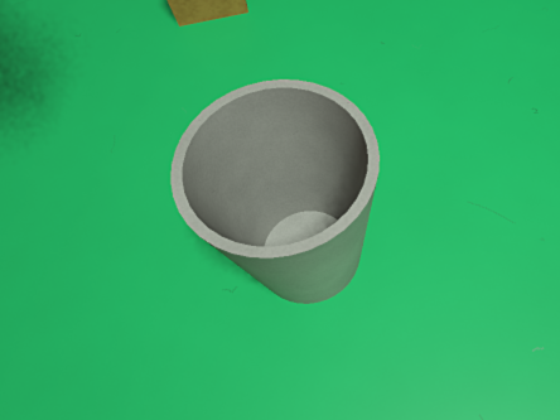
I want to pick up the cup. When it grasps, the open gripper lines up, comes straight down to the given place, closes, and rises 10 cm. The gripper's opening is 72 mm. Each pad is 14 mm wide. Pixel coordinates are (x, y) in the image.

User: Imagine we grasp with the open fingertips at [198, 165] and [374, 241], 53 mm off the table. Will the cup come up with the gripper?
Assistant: Yes.
